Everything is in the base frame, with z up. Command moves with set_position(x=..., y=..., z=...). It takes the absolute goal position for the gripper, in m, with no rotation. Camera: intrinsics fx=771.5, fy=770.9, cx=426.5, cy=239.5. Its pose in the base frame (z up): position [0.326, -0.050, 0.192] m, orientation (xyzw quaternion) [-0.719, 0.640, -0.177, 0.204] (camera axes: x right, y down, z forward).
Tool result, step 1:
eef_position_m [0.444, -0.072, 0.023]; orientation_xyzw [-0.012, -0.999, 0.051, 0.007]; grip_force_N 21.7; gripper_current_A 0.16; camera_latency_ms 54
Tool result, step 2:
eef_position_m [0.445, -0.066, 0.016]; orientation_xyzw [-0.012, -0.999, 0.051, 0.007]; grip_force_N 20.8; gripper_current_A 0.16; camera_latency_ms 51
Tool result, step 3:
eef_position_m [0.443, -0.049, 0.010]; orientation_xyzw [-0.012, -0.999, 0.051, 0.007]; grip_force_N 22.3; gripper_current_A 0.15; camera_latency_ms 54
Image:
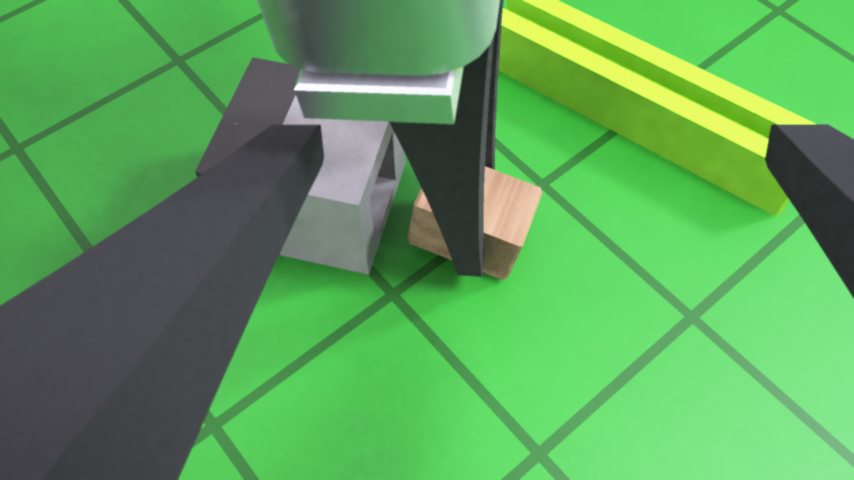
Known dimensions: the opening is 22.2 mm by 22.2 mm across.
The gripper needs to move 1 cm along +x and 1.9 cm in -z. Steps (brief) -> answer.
Now at [0.443, -0.049, 0.010]
Move by [0.010, 0.000, -0.019]
x: 0.443 + 0.010 = 0.453
y: -0.049 + 0.000 = -0.049
z: 0.010 - 0.019 = -0.009
Answer: set_position(x=0.453, y=-0.049, z=-0.009)
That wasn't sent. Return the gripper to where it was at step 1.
set_position(x=0.444, y=-0.072, z=0.023)
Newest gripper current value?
0.15 A
